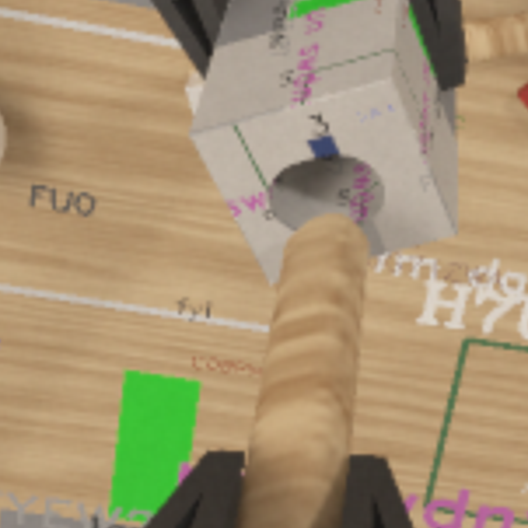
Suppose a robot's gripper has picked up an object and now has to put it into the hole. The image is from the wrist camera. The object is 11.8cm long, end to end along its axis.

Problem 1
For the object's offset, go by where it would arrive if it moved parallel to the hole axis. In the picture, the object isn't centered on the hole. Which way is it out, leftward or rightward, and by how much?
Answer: Rightward, 1 mm
